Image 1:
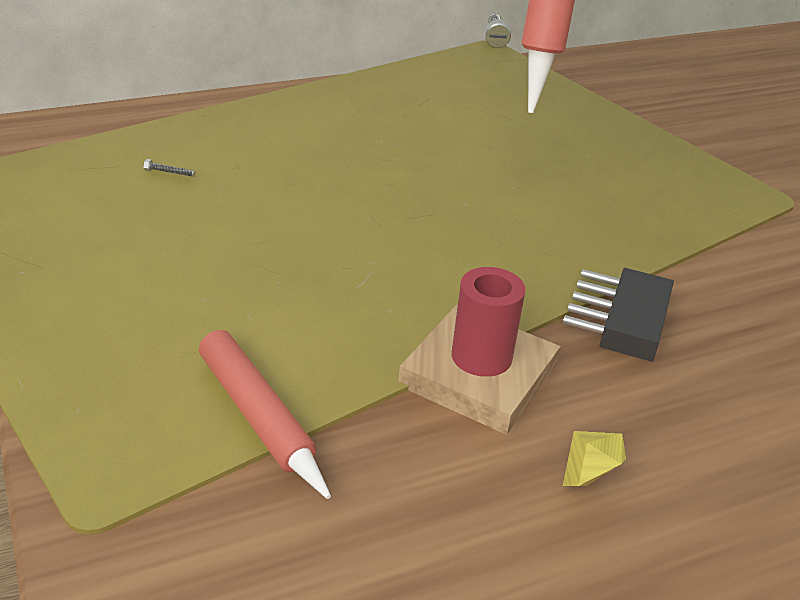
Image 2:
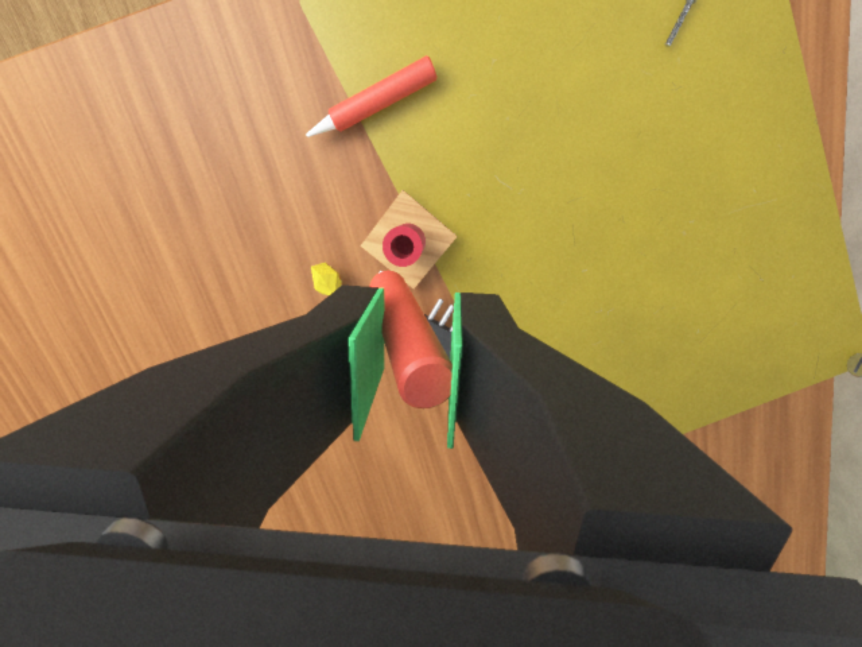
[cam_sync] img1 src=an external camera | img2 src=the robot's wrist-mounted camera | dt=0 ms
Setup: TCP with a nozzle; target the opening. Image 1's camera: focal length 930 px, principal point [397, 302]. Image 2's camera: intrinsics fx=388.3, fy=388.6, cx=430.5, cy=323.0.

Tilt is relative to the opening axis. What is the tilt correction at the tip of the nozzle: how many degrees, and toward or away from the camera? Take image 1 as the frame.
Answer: 17.9° away from the camera
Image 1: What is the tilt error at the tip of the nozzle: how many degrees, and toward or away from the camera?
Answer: 17.9° toward the camera
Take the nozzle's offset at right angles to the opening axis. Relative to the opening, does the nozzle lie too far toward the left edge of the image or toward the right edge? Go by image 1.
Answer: It lies too far toward the right edge.
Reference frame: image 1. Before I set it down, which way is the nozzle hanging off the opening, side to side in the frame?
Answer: Right
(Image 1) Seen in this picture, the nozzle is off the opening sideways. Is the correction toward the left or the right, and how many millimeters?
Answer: Toward the left, 3 mm
